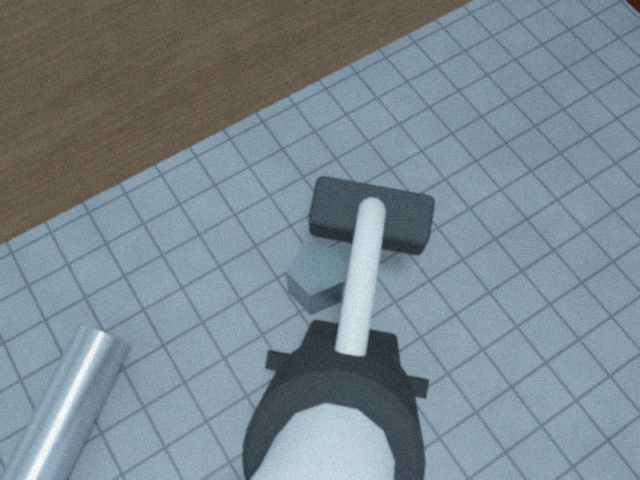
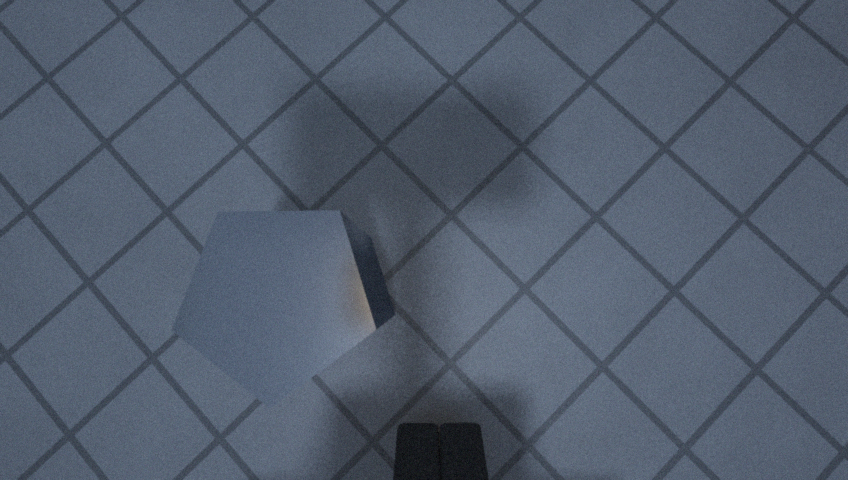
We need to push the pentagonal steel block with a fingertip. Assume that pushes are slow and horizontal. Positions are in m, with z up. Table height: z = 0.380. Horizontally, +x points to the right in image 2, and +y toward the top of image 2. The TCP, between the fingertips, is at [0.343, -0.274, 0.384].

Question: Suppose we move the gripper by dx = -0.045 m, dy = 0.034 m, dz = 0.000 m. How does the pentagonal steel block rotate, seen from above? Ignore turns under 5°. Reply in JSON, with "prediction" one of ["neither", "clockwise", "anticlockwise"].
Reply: {"prediction": "clockwise"}
